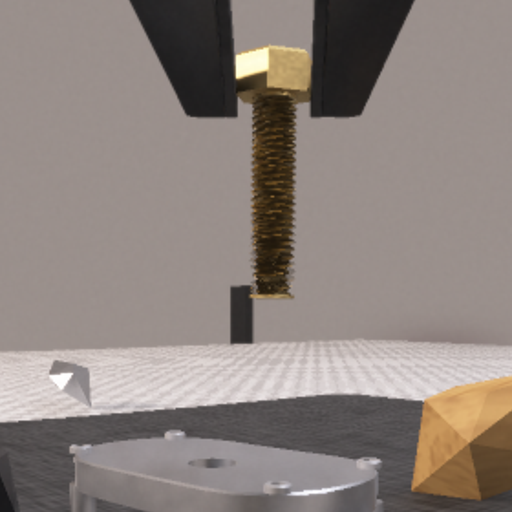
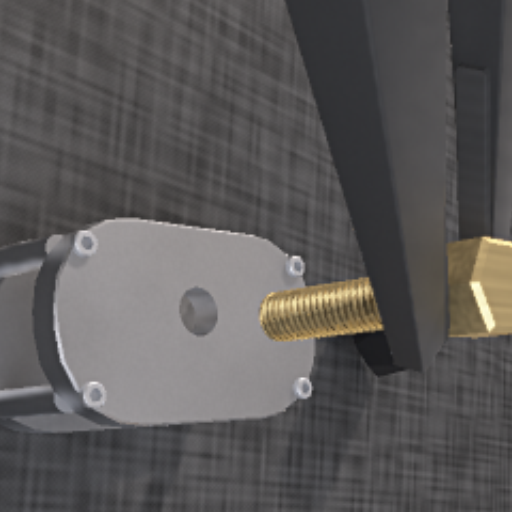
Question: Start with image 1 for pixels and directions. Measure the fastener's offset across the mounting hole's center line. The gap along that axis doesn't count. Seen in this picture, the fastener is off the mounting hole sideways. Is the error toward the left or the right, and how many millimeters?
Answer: Toward the right, 10.3 mm

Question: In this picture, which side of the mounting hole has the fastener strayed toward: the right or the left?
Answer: It has strayed toward the right.

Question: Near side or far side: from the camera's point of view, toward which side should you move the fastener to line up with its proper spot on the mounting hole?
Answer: Far side

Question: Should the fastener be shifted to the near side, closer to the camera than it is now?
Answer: No
